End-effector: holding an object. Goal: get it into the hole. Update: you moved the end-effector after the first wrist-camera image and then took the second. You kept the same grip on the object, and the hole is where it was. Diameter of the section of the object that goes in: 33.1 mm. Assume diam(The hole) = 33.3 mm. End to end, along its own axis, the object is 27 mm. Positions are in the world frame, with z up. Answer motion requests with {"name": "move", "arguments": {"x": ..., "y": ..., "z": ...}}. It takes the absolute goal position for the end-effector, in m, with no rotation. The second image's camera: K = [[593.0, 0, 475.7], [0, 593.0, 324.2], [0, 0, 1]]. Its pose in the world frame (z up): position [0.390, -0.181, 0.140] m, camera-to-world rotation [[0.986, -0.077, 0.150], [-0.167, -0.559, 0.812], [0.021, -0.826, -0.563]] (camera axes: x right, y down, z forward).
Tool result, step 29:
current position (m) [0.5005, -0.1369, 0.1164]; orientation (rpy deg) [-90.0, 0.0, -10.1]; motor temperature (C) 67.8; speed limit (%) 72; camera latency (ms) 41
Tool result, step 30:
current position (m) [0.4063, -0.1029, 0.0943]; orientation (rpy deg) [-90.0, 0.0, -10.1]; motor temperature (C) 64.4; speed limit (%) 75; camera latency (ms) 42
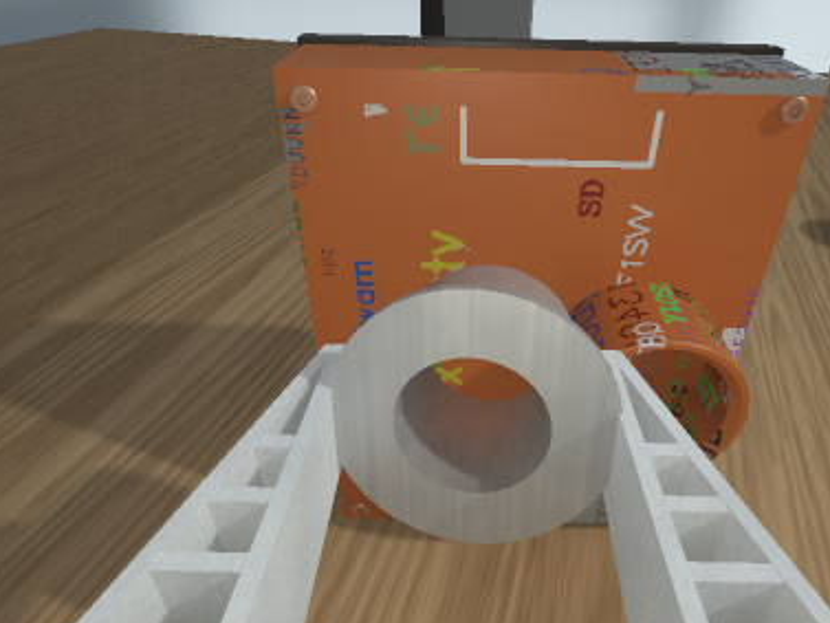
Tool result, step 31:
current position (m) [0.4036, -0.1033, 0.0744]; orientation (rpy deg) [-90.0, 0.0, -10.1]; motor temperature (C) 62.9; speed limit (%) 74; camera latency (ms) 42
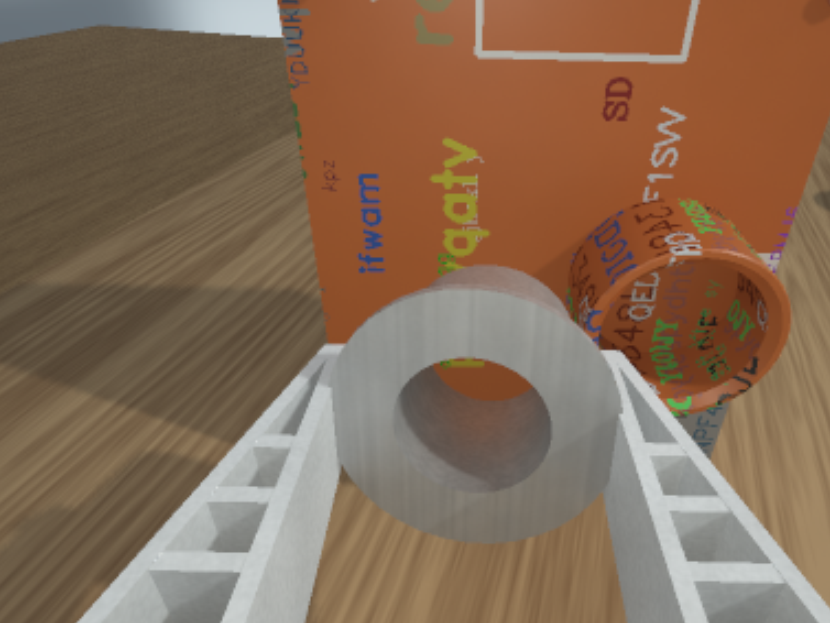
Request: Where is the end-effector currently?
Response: [0.4036, -0.1033, 0.0744]
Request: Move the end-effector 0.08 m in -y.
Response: {"name": "move", "arguments": {"x": 0.4036, "y": -0.1833, "z": 0.0744}}
